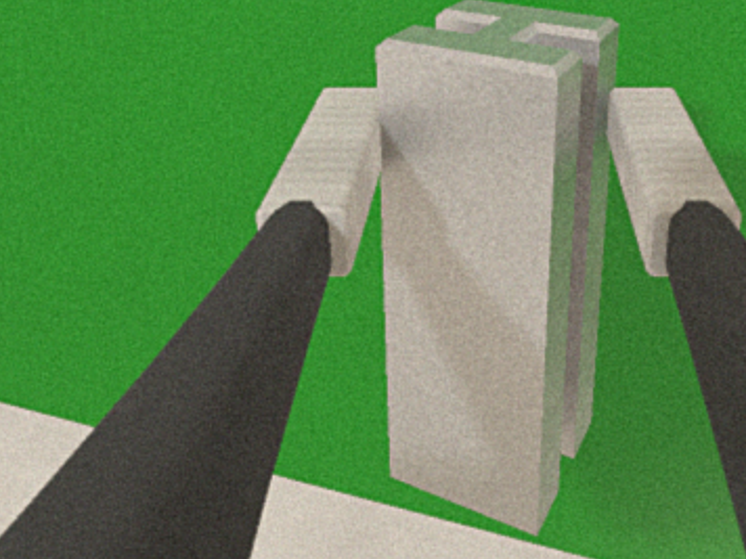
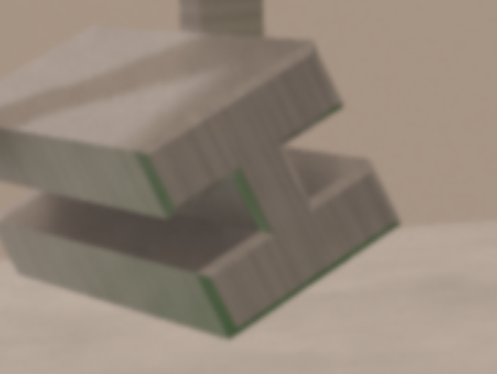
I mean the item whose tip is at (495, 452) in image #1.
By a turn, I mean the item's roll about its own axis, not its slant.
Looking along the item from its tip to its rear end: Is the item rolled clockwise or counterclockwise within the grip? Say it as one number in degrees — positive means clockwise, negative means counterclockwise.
-25
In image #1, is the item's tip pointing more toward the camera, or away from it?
Away
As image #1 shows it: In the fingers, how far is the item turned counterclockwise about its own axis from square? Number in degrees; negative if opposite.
-25
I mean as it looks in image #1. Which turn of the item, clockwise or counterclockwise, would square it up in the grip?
Counterclockwise
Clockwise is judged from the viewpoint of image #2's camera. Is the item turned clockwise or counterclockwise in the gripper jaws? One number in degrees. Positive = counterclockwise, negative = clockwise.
25
